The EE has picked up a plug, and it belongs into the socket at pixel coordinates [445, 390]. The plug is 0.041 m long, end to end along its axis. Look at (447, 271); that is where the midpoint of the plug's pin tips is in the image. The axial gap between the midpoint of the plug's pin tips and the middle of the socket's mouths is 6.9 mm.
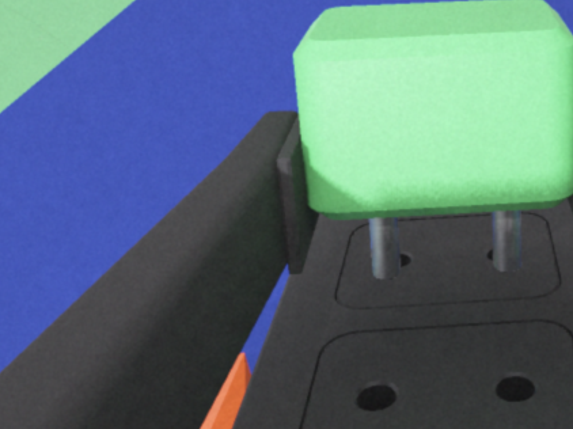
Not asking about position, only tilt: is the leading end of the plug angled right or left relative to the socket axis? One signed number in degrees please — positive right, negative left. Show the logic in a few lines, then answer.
Leading end at (447, 271)
30 mm back along its center line: (438, 89)
If it were straight, that would be at (434, 89)
The difference has a component of 4.2 px right
At about 6.77 px/mm, that's 4.2 / 6.77 = 0.6 mm
Its rear end leans asin(0.6 / 30) = 1° that way, so its leading end points left
Final answer: -1
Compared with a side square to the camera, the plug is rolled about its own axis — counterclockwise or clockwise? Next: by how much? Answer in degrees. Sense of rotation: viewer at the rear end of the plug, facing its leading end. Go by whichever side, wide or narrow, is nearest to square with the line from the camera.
Clockwise, 1°
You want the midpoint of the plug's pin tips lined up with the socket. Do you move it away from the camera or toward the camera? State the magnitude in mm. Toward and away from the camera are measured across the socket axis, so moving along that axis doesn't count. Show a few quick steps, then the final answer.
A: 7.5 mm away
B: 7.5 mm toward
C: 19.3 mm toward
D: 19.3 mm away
Leading end at (447, 271), socket at (445, 390)
Gap along the axis ≈ 6.9 mm
Pushed straight in, it lands at (450, 309)
Its miss has a component of 80.3 px away from the camera
Scale that way ≈ 4.15 px/mm
Offset = 80.3 / 4.15 = 19.3 mm
Final answer: C
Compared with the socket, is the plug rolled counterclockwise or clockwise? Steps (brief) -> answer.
Across its leading end, its midline runs from (373, 275) to (521, 266)
Matched to the socket, that would run from (374, 274) to (521, 267)
So it's rolled about 2° counterclockwise
Final answer: Counterclockwise
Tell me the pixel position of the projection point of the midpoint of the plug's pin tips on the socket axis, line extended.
(442, 347)
